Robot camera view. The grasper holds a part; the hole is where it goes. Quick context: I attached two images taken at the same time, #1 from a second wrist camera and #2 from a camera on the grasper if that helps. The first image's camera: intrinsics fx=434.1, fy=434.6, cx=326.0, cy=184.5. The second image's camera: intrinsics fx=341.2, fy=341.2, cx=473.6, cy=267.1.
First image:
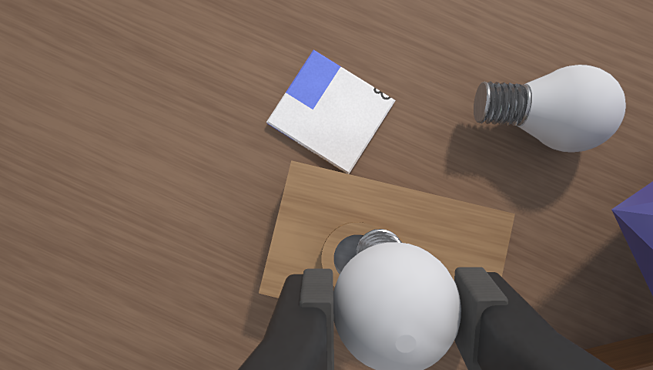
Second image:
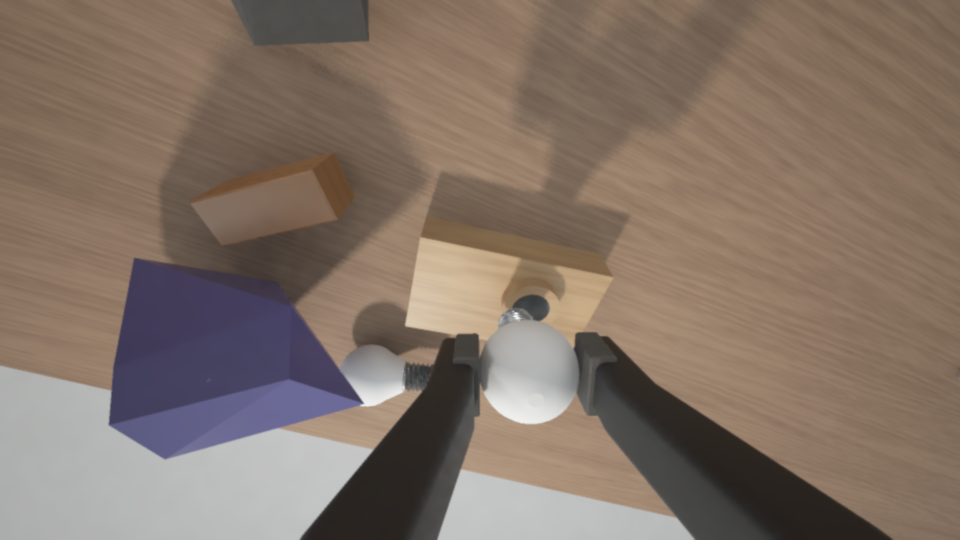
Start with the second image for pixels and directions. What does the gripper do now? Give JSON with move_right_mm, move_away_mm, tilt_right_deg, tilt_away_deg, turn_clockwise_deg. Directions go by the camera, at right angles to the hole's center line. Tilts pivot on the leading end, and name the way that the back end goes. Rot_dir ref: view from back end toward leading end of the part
{"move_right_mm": 6.5, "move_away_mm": -1.6, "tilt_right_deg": -4, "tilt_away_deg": 18, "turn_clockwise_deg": 0}
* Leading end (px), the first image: (379,250)
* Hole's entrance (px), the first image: (357,258)
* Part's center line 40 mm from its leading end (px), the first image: (401,329)
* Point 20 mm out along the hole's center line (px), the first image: (362,266)
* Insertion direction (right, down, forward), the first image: [0.01, 0.07, 1.00]
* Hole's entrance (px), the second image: (530,309)
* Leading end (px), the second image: (515,324)
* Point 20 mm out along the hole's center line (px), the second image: (538,349)
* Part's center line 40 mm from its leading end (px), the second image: (532,388)
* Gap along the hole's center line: 5.1 mm
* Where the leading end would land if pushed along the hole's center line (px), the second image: (514,315)
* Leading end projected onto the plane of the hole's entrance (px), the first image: (377,248)
